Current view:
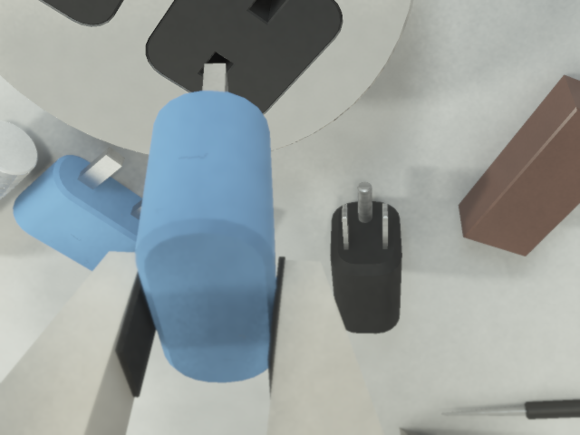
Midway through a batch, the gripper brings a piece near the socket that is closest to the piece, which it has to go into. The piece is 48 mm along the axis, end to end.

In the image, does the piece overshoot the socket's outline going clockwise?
No.
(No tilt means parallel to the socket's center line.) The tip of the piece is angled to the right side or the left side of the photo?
It is angled to the left side.
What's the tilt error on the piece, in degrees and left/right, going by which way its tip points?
7° left
